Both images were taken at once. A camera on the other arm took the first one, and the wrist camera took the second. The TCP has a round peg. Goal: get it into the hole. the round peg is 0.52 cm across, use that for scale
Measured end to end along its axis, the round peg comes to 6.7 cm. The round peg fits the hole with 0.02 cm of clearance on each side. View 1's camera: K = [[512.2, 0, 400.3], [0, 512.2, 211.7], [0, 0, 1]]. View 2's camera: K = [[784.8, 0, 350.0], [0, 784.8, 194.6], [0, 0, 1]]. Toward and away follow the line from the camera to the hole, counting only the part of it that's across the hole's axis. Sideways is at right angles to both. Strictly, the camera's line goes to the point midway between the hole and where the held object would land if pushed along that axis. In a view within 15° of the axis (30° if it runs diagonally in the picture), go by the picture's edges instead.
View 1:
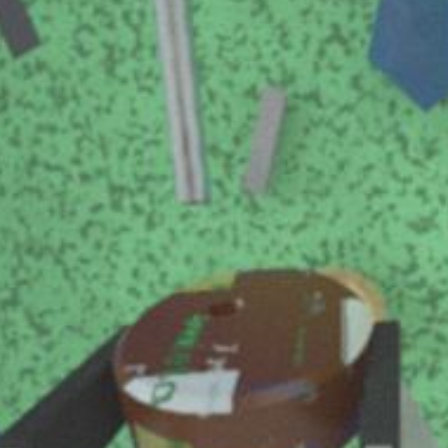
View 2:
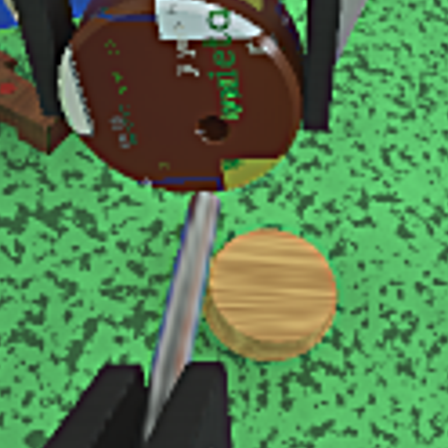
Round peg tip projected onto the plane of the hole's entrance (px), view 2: [220, 120]
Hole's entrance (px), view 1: [224, 307]
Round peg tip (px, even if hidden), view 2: [206, 200]
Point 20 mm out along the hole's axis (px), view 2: [199, 204]
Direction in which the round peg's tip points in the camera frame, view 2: [0.01, -0.68, 0.73]

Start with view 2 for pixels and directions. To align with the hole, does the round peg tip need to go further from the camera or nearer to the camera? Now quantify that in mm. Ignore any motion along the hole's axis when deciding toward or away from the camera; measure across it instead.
Further, 2 mm

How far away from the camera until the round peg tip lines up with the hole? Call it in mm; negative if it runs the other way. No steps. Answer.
2
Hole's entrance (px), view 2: [213, 129]
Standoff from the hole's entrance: 21 mm
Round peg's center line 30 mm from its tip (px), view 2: [172, 357]
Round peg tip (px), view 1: [195, 202]

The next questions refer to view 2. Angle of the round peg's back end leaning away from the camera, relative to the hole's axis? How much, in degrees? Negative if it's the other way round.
1

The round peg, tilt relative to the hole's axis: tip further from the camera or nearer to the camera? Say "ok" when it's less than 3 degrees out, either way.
ok
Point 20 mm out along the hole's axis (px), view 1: [209, 204]
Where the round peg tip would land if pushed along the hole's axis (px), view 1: [212, 314]
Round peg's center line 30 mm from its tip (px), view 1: [172, 5]
